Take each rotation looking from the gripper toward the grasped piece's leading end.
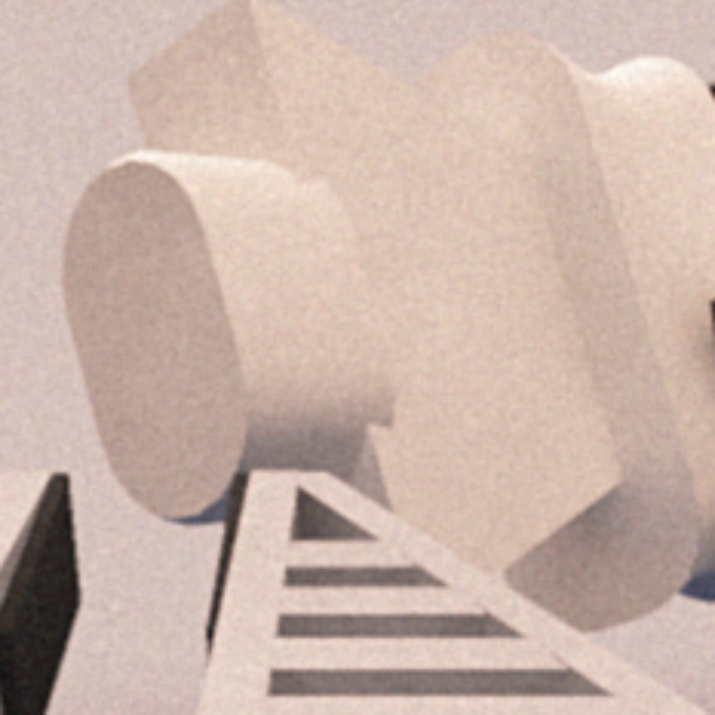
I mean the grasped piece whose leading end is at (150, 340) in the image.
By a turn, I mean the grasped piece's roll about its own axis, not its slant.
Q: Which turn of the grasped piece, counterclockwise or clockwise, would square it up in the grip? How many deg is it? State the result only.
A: counterclockwise, 14.4°
